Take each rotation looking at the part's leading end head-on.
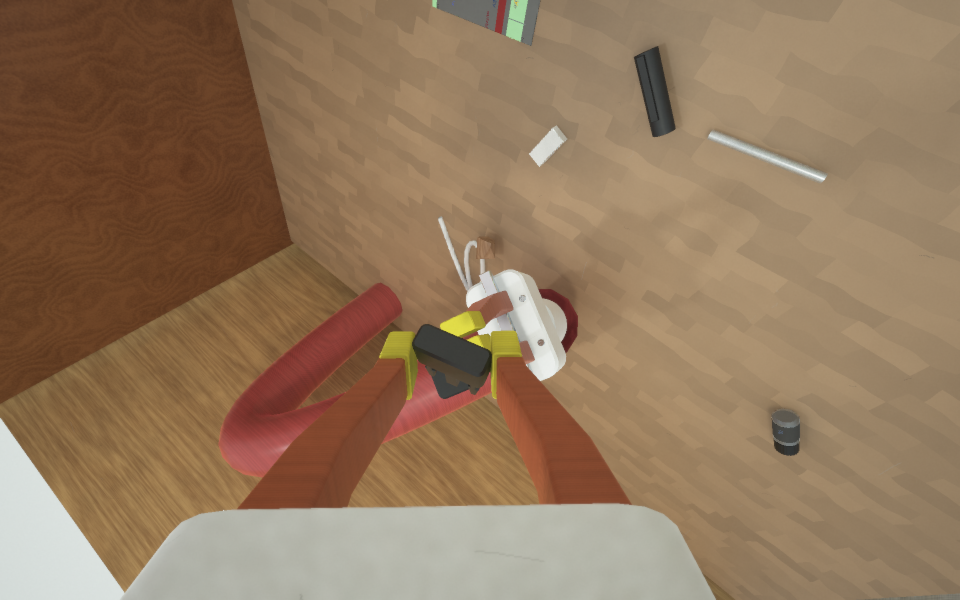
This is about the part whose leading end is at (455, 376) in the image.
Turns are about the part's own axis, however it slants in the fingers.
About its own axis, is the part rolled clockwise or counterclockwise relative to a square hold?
Counterclockwise
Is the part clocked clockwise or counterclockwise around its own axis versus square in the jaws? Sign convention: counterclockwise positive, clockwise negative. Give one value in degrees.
25
